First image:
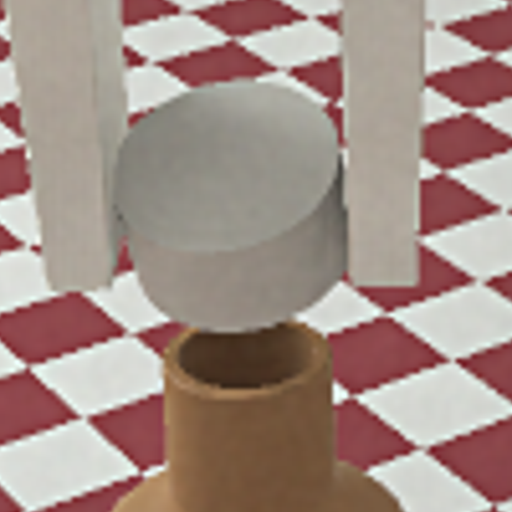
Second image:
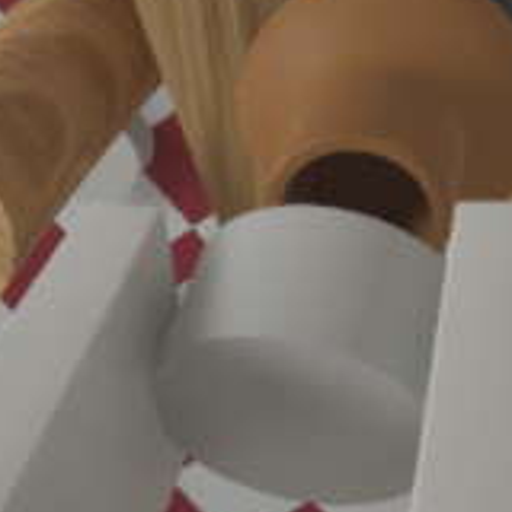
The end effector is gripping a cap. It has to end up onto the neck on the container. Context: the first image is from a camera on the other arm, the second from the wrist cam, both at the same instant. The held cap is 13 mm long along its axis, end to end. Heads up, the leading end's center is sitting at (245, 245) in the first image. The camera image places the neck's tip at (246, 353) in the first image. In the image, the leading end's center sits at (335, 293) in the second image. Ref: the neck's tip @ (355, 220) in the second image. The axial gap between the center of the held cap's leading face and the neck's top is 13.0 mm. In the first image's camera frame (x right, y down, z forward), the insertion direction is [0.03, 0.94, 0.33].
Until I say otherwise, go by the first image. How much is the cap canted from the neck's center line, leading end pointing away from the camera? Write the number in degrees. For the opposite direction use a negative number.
20
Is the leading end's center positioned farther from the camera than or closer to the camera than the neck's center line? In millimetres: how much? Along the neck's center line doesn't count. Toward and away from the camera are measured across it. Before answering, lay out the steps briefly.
The first image: leading end at (245, 245), neck at (246, 353)
The second image: leading end at (335, 293), neck at (355, 220)
Let g be the gap along the axis, d the offset away from the first image's camera, and s the offset to the right in the first image
s ≈ 0.5 mm
In the first image it looks 11.4 mm out along the axis: 0.87 g + 0.49 d = 11.4
In the second image it looks 6.5 mm out along the axis: 0.52 g - 0.78 d - 0.35 s = 6.5
Solving: g = 13.0 mm, d = 0.1 mm
=> Farther, 0.1 mm
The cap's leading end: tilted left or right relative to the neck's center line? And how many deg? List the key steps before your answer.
Leading end at (245, 245)
10 mm back along its center line: (229, 182)
If it were straight, that would be at (241, 161)
The difference has a component of 13.3 px left
At about 9.44 px/mm, that's 13.3 / 9.44 = 1.4 mm
Its tail end leans asin(1.4 / 10) = 8° that way, so its leading end points right
=> Right, 8 deg
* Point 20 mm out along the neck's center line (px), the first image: (238, 187)
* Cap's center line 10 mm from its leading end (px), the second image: (304, 394)
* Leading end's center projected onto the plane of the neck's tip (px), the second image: (359, 217)
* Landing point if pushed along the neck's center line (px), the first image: (250, 352)
